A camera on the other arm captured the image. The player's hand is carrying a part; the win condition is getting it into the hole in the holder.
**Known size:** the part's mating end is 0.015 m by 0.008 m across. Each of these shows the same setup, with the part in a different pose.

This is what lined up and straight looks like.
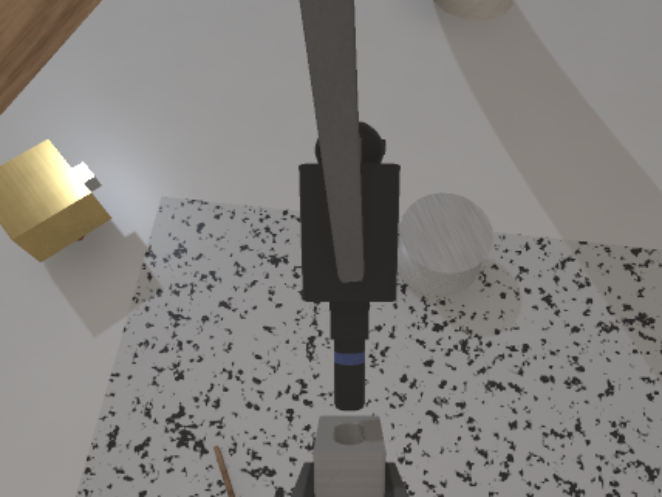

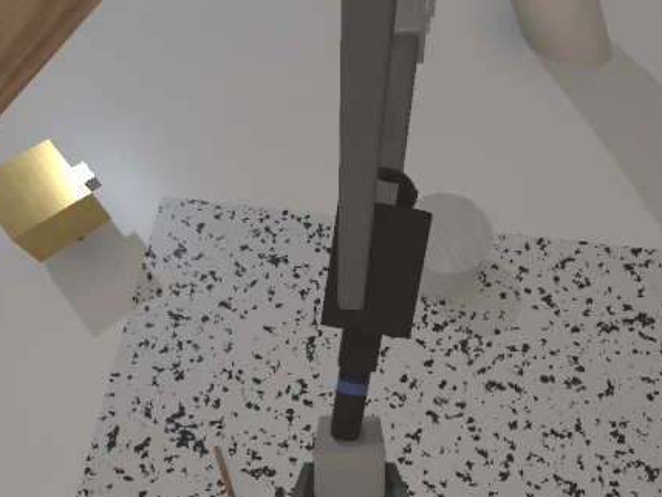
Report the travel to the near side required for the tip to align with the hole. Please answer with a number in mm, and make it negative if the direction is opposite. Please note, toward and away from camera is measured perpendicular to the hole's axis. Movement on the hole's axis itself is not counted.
-2
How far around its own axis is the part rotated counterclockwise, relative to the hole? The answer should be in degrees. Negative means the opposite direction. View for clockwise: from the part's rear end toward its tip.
+1
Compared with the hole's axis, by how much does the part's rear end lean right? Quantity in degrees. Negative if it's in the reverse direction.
+9
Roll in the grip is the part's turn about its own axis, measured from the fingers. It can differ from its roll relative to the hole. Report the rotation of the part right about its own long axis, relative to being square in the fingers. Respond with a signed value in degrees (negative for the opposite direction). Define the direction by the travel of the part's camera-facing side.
+13
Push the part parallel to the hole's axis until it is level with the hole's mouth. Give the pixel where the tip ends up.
(344, 436)

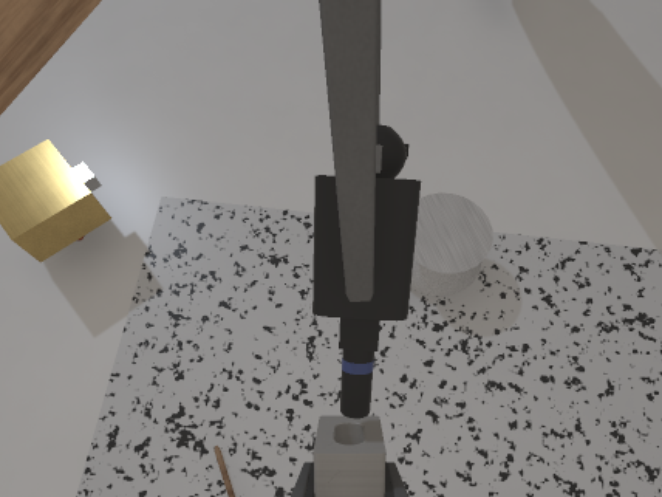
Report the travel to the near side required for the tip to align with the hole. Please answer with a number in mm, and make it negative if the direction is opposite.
0
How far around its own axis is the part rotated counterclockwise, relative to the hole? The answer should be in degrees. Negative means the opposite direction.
-3
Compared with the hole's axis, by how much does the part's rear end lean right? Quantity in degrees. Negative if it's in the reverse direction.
+3
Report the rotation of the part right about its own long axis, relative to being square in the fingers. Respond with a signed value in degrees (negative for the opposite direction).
+1
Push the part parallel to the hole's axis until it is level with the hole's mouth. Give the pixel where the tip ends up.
(355, 432)

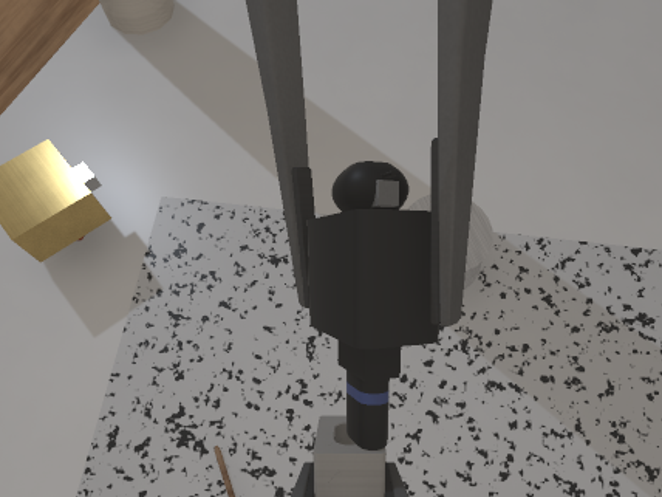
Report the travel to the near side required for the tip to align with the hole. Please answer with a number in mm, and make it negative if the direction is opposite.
-4
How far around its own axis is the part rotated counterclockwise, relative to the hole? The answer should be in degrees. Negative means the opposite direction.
+23
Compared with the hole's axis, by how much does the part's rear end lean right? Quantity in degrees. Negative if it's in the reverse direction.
0
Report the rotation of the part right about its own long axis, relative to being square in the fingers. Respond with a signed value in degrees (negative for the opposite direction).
-24
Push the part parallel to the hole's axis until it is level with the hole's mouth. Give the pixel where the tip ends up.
(366, 439)

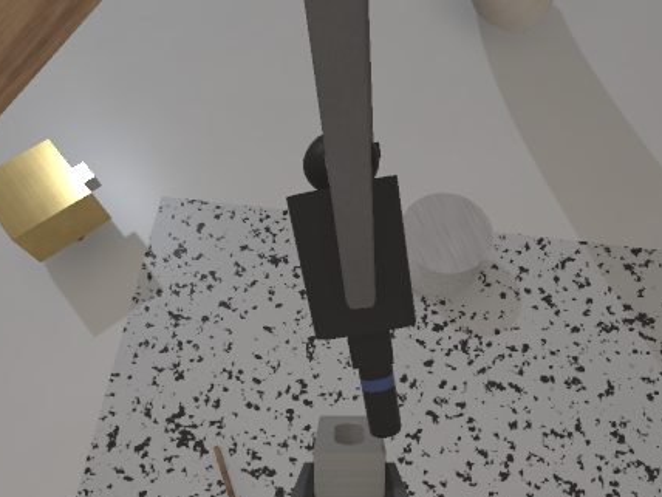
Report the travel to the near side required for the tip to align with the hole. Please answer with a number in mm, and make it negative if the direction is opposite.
-7
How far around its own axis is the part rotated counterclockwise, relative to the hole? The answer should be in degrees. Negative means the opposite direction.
-4
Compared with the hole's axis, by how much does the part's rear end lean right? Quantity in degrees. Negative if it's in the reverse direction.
-10
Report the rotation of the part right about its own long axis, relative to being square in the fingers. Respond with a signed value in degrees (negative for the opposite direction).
0
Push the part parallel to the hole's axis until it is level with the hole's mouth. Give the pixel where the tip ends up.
(385, 444)

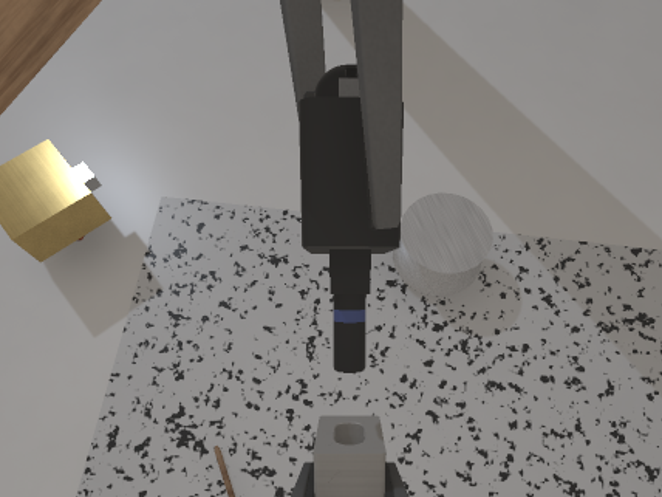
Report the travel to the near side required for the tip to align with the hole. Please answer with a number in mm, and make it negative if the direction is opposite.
-3
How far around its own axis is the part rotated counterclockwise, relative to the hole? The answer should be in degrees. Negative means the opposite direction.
+2
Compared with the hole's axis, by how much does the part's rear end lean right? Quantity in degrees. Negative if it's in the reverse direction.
0
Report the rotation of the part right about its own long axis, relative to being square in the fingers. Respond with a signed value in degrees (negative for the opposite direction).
-17
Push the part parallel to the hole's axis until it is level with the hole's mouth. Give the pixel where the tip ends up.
(349, 436)
